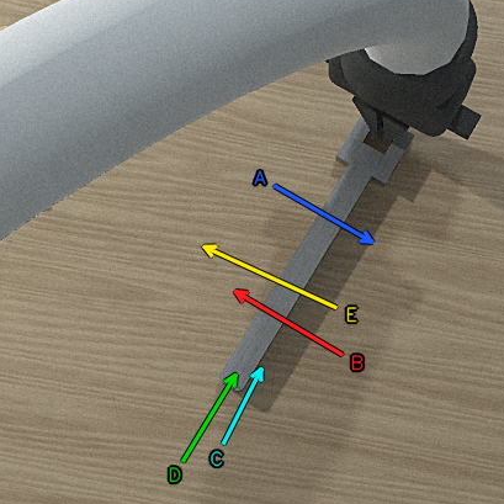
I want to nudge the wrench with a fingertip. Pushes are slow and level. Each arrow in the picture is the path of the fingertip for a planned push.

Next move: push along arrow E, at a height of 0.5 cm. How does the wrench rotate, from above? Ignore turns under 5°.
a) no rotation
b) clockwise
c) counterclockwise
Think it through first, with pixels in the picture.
The push goes from [335, 307] to [204, 246].
In the picture, it goes mostly left.
The center of mass is at [319, 239].
The push's line passes below the center of mass.
Pushing left, below the center of mass, turns it clockwise.
Answer: b
